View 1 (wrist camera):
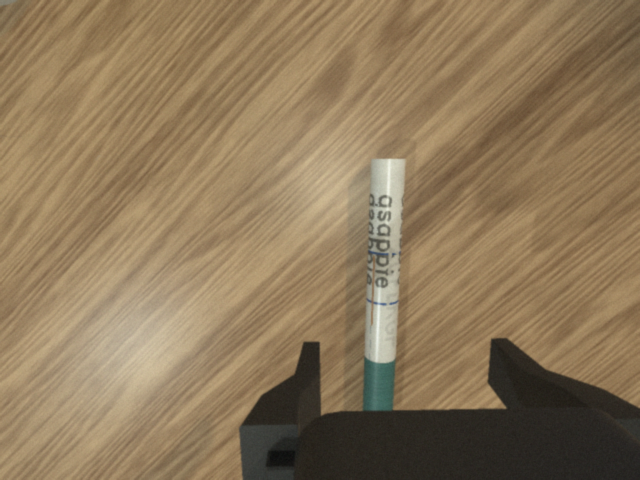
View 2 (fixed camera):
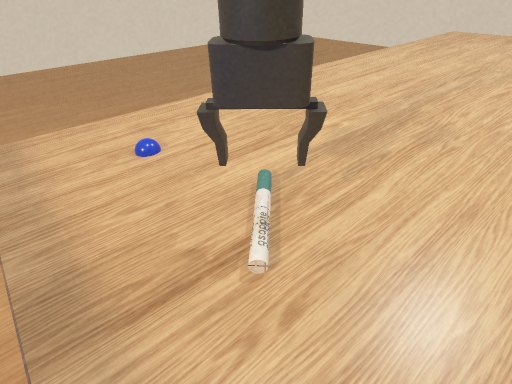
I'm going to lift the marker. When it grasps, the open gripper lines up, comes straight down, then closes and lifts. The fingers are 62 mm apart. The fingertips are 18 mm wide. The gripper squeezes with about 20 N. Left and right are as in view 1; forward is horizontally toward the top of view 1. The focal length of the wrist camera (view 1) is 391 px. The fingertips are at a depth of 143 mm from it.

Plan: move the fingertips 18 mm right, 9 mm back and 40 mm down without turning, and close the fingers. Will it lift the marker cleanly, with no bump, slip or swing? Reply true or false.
false

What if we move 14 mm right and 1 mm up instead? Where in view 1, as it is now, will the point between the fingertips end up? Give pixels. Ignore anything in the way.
(443, 364)

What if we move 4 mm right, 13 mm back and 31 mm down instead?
(398, 353)

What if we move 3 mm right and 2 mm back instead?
(412, 366)

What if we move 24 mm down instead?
(392, 333)
